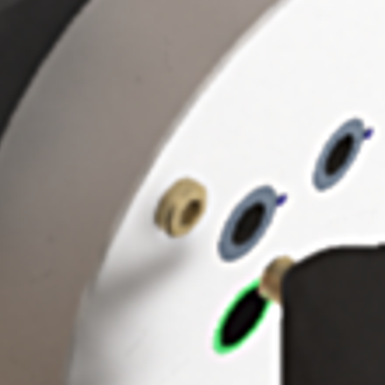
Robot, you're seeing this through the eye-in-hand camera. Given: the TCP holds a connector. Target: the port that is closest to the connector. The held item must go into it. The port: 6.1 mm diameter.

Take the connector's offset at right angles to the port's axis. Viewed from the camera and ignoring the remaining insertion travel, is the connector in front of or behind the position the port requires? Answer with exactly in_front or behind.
in_front
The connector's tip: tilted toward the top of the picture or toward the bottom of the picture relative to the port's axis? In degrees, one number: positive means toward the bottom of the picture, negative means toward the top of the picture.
-3
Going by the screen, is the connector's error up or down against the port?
The error is down on the screen.
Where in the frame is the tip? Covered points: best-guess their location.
x=269, y=269
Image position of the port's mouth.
x=248, y=224
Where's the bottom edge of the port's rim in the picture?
x=233, y=245
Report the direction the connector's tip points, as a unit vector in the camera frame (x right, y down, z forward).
[-0.77, -0.60, 0.22]
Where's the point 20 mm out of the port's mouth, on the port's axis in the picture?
x=381, y=314
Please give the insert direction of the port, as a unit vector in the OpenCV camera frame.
[-0.77, -0.55, 0.32]
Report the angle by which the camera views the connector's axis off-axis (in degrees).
71°
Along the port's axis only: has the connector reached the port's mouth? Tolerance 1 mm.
no
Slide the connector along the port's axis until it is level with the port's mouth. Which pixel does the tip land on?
x=225, y=239
